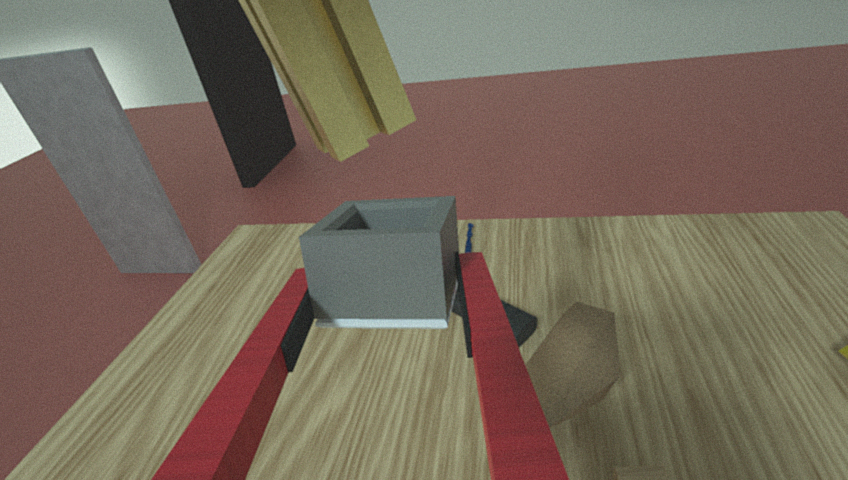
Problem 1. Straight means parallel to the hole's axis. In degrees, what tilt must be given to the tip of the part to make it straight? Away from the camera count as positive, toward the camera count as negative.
-10°
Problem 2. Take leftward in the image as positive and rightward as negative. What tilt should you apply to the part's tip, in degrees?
18°
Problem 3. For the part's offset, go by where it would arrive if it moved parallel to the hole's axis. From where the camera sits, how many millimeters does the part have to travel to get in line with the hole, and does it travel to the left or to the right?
2.7 mm, to the right
